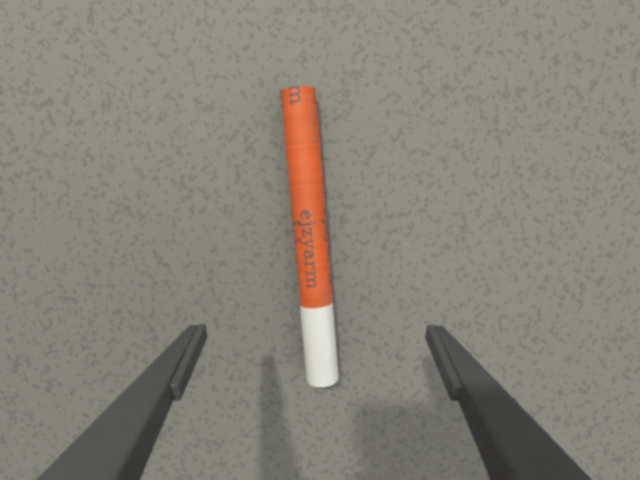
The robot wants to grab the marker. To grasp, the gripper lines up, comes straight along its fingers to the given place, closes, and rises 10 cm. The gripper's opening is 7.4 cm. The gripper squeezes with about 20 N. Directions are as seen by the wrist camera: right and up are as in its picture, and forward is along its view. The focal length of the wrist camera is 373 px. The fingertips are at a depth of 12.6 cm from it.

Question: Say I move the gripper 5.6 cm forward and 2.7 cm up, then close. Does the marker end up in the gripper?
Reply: Yes

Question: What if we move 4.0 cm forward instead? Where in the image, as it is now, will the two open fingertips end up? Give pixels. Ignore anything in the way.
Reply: [234, 307] and [399, 308]
